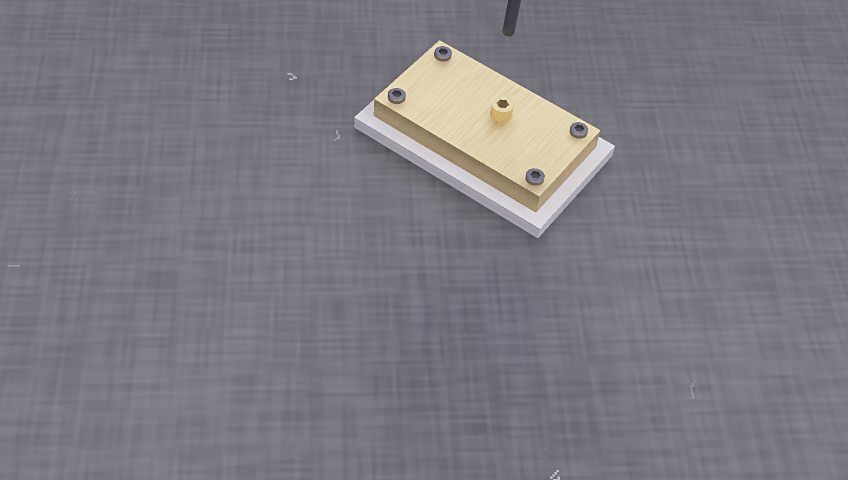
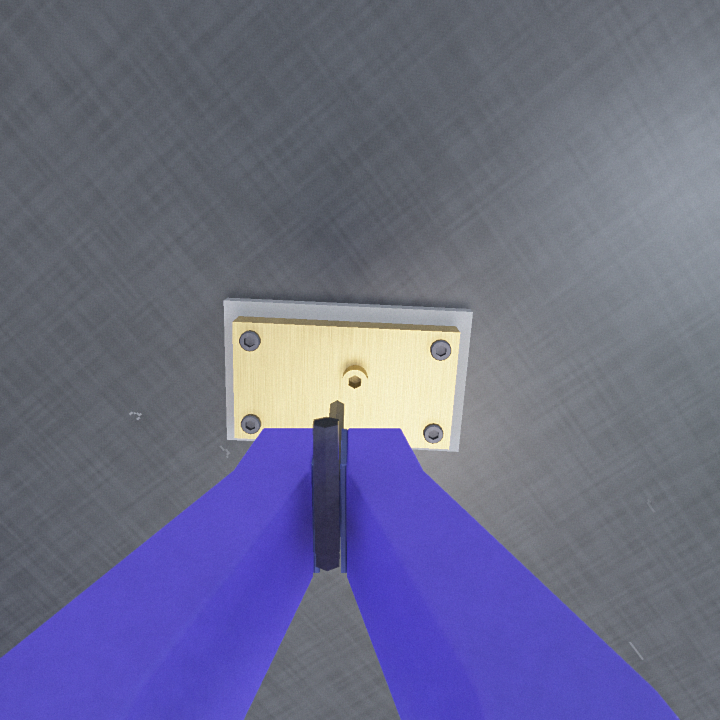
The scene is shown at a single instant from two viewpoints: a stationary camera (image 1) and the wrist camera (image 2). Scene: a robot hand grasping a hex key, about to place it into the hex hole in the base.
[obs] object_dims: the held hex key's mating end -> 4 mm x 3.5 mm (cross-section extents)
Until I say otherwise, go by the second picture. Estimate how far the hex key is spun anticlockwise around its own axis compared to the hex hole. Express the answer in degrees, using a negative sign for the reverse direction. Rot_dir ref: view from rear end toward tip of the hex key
2
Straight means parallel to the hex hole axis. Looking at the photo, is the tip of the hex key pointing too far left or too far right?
It's pointing too far left.
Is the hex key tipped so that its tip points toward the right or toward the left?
Its tip points toward the left.
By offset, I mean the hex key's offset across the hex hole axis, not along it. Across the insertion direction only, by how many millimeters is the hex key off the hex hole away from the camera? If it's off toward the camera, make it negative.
-2.5 mm
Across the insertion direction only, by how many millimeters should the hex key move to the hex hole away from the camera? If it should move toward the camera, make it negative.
+2.5 mm
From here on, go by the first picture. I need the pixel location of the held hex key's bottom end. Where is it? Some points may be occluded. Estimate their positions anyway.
(508,33)
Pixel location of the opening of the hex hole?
(502,103)
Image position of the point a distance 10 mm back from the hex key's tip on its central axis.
(512,10)
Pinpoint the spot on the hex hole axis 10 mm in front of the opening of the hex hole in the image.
(506,83)
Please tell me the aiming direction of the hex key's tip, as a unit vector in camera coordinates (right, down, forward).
[-0.09, 0.59, 0.80]
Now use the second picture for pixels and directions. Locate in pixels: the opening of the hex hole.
(354,382)
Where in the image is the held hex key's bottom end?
(337,407)
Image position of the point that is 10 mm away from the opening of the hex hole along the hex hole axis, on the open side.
(353,393)
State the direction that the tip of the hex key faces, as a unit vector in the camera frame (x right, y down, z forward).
[0.00, -0.28, 0.96]
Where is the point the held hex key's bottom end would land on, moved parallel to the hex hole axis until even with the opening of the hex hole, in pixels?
(343,372)
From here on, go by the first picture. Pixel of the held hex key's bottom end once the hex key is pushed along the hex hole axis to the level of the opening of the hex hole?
(498,94)
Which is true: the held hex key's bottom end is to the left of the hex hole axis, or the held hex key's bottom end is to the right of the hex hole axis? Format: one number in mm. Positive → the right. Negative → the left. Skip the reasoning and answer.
-1.9
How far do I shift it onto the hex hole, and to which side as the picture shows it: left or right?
1.9 mm to the right
